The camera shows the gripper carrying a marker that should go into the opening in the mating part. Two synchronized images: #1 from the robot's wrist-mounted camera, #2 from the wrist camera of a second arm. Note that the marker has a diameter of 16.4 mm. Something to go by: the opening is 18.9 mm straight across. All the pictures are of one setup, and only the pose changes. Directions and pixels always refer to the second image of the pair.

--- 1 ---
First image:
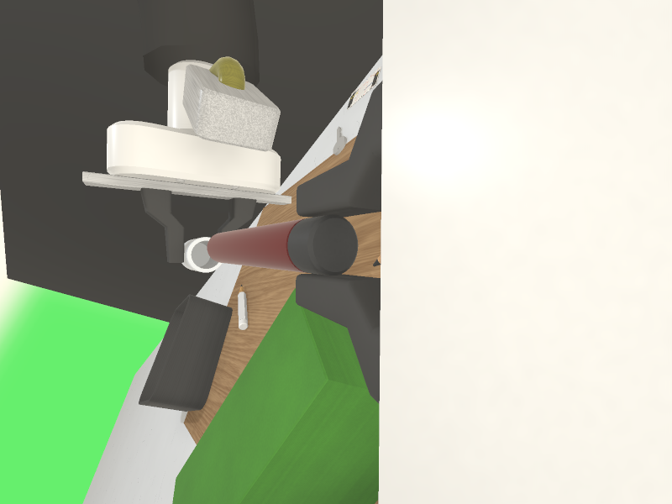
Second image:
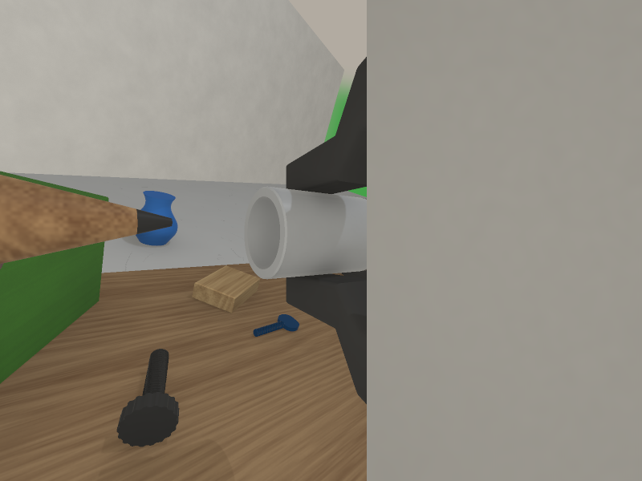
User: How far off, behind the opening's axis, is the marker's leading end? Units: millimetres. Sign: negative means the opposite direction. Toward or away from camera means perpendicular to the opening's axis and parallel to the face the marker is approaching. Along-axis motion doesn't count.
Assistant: -4.0
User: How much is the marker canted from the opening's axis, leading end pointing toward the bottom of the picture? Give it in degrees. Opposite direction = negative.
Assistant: -0.9
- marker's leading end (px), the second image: (171, 222)

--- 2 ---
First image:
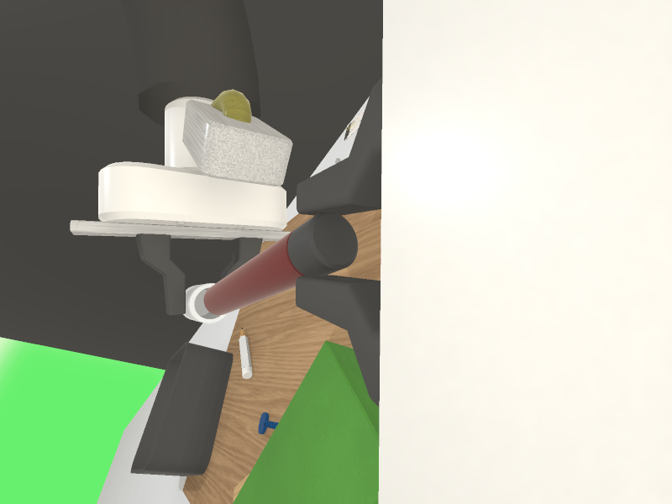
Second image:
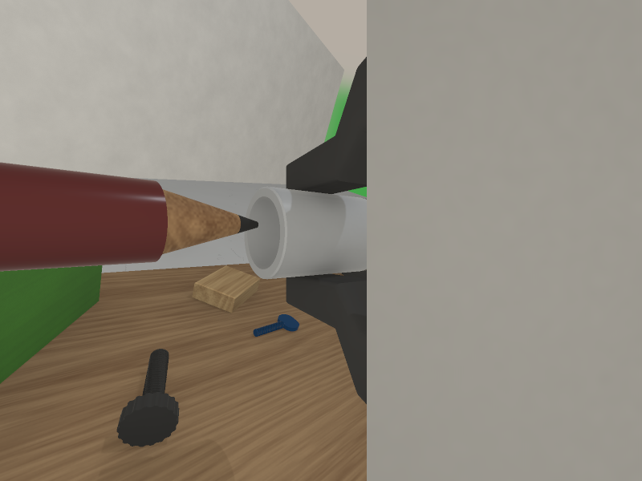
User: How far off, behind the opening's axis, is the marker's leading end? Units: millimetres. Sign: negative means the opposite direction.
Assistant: 1.5
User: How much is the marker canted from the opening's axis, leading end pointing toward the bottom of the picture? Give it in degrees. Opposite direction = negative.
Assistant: -0.4
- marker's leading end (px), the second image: (256, 224)

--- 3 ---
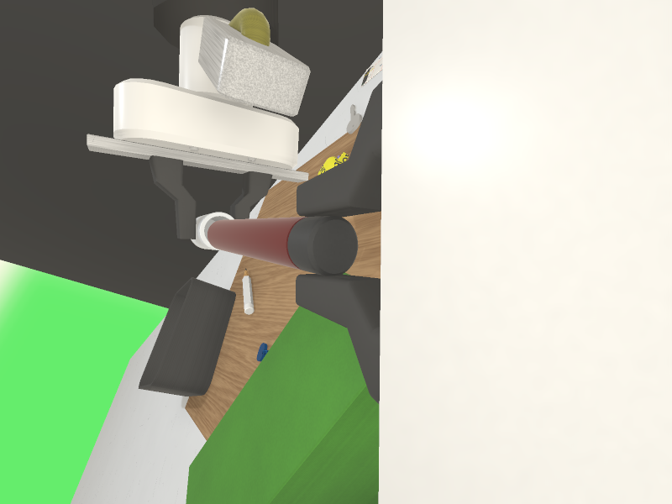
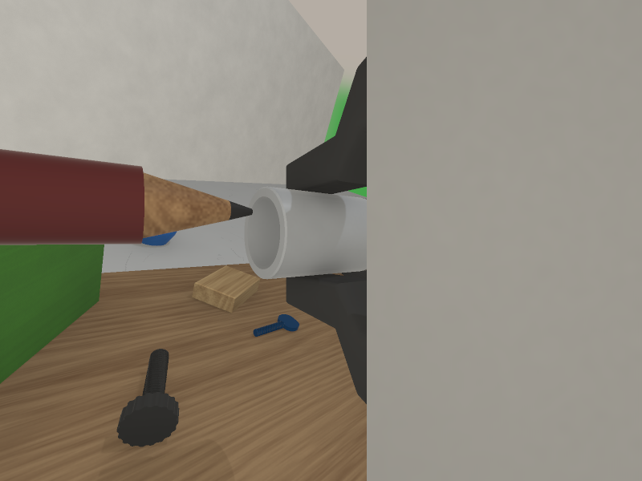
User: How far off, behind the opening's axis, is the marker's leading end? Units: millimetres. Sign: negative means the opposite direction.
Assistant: 2.2
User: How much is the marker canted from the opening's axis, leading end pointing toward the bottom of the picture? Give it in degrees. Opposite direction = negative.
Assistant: -0.2
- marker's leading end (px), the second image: (251, 211)

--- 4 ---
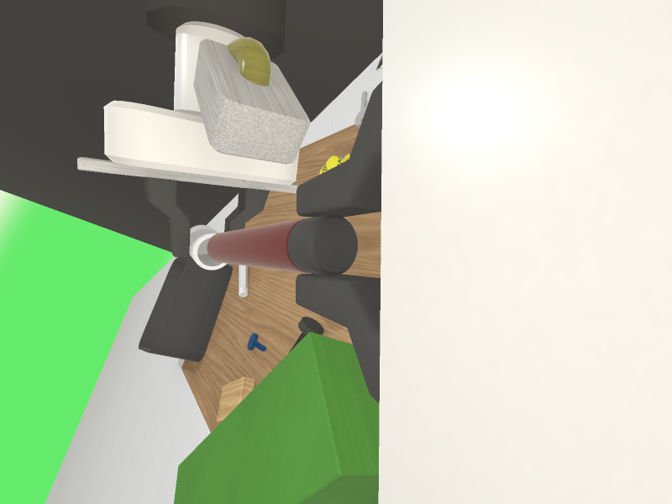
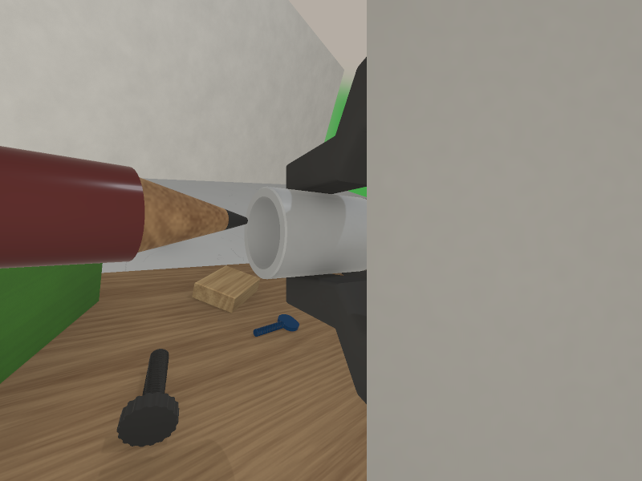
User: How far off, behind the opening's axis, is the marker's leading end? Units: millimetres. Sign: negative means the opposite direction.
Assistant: -3.8
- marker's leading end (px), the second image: (245, 220)
